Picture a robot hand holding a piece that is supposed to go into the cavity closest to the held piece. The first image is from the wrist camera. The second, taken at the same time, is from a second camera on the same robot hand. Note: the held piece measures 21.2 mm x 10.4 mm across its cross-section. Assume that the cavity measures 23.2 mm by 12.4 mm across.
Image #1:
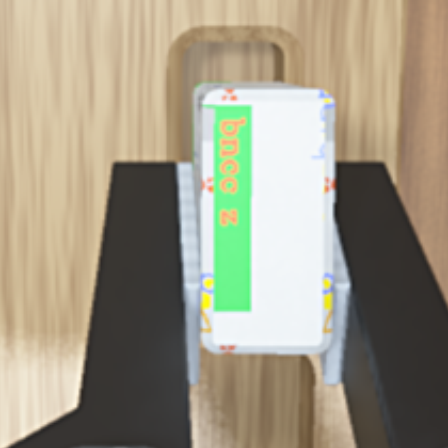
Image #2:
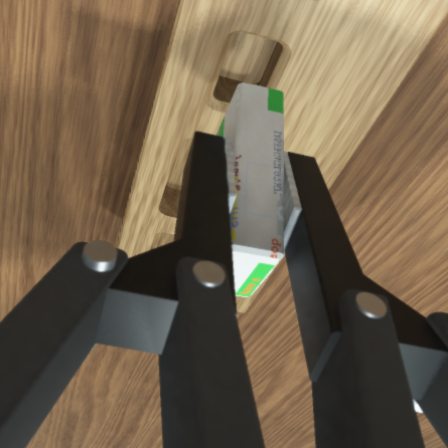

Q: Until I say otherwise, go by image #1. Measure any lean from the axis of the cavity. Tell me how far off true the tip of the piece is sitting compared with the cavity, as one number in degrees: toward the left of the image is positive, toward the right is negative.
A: -3°

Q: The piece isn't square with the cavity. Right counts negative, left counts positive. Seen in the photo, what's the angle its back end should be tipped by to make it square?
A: -3°

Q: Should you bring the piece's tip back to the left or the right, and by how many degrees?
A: The left, 3°

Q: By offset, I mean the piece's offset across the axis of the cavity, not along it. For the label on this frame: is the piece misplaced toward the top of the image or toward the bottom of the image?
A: Bottom

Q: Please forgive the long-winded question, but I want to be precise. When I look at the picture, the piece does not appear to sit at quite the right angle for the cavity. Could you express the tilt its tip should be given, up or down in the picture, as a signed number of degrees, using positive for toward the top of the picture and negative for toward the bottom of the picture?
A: +6°

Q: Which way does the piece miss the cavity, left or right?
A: left

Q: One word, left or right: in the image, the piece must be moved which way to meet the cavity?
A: right
